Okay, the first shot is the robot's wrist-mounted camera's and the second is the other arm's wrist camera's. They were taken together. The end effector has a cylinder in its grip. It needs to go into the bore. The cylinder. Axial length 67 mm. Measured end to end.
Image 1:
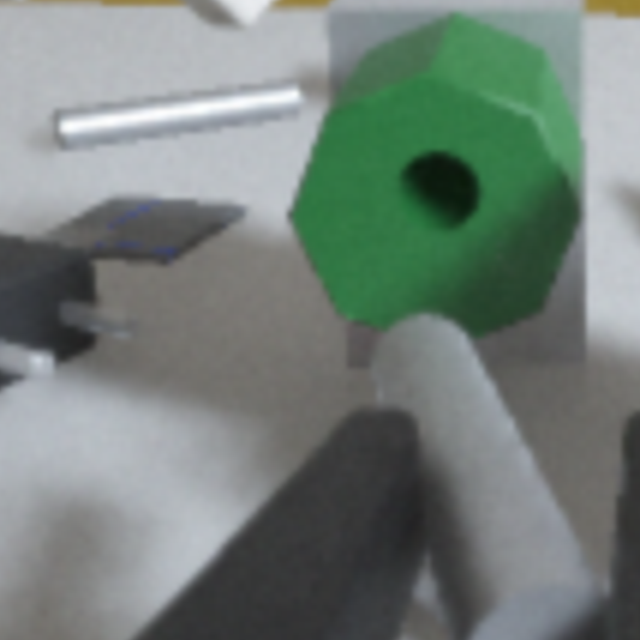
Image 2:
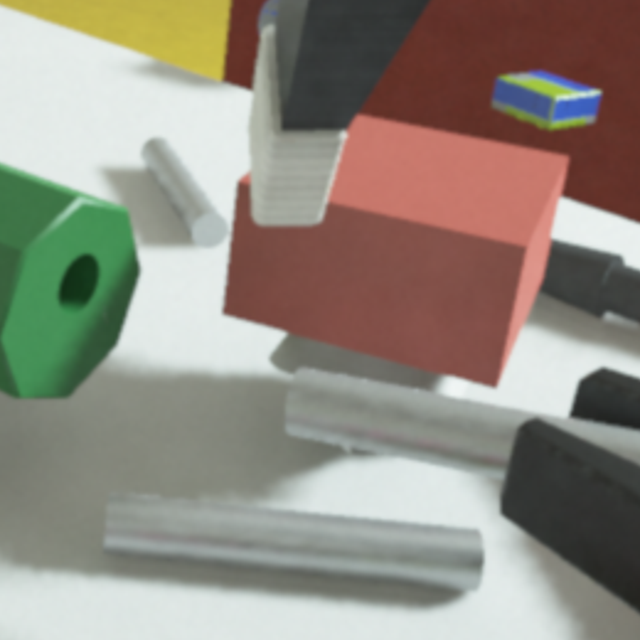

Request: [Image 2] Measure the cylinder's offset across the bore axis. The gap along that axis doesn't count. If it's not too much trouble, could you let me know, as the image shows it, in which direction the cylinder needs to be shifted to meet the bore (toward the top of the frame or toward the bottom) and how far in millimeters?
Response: Toward the top of the frame, 4.0 mm

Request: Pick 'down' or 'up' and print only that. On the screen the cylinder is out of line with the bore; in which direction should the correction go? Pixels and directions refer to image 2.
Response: up

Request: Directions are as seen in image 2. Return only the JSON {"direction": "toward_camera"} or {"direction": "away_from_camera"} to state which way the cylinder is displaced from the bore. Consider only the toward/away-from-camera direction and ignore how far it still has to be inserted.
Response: {"direction": "away_from_camera"}

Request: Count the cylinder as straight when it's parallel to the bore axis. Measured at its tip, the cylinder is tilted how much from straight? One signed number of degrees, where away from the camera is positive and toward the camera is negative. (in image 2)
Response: -8°

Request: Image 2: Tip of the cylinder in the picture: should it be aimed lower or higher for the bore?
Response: higher

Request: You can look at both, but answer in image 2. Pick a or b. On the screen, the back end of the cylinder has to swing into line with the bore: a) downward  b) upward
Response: a

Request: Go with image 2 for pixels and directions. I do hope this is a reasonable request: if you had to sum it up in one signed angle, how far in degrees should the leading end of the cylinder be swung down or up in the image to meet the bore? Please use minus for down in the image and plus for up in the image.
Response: +12°
